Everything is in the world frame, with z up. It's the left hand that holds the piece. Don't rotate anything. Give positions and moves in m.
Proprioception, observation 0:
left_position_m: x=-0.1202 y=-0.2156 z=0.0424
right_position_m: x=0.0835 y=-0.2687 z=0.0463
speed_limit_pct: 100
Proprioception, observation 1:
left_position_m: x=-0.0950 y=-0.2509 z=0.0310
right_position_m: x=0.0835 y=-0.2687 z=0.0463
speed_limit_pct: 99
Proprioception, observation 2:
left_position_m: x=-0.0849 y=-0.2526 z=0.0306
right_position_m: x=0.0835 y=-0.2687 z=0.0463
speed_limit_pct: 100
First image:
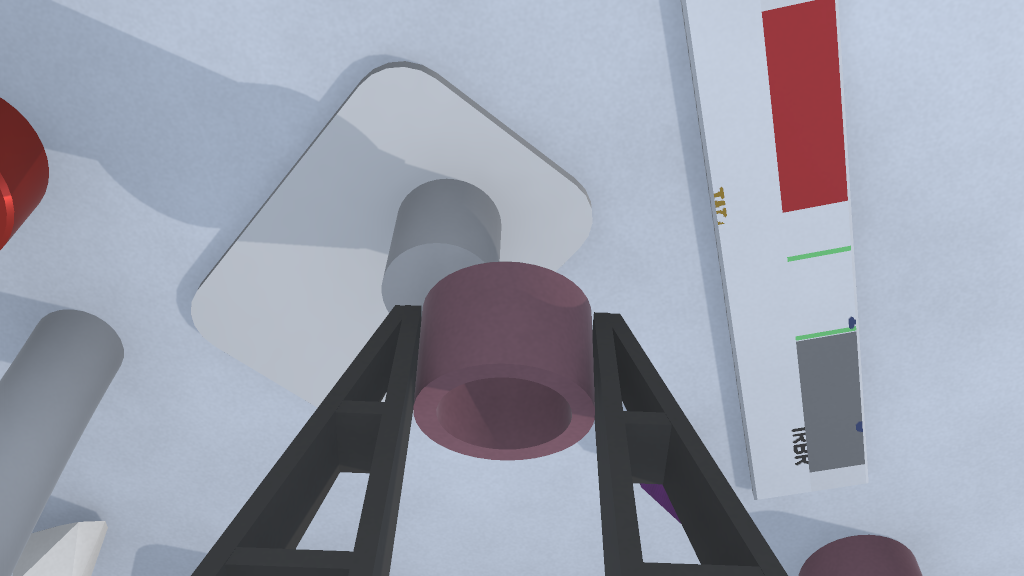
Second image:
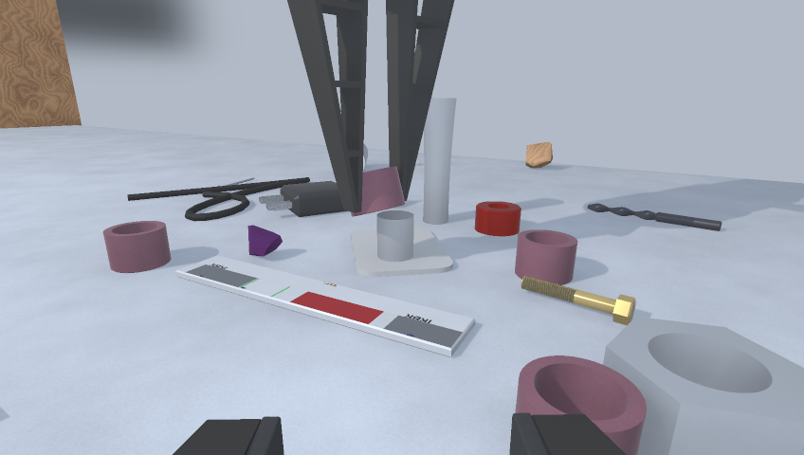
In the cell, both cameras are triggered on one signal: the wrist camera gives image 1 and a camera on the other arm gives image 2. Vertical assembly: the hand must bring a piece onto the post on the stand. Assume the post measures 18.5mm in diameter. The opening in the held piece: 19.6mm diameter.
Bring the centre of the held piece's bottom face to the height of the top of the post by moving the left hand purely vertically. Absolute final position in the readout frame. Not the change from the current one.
x=-0.0849 y=-0.2526 z=0.0265
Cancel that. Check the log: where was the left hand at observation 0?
x=-0.1202 y=-0.2156 z=0.0424
